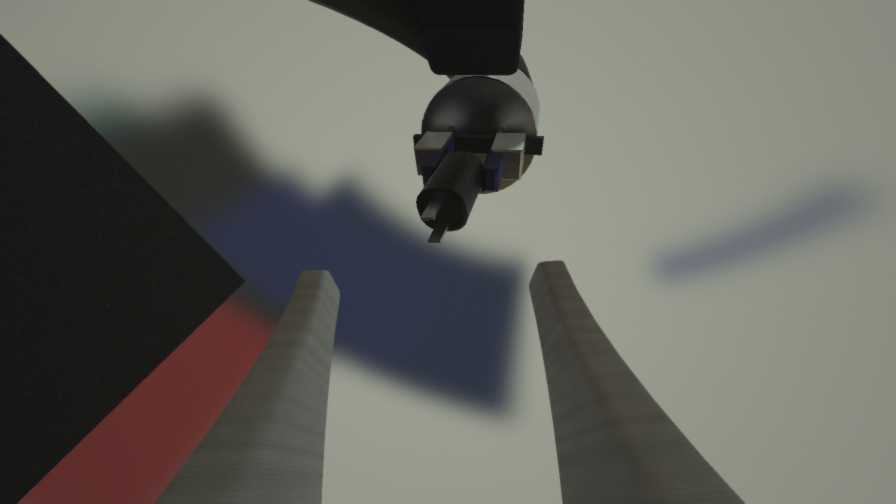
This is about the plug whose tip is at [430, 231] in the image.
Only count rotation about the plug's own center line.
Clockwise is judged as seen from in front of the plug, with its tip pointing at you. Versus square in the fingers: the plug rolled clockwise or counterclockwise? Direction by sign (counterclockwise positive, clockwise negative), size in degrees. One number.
+8

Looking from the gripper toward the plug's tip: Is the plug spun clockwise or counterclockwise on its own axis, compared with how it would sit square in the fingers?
Clockwise

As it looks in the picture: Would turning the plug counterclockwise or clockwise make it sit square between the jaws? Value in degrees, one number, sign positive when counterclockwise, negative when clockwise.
-8
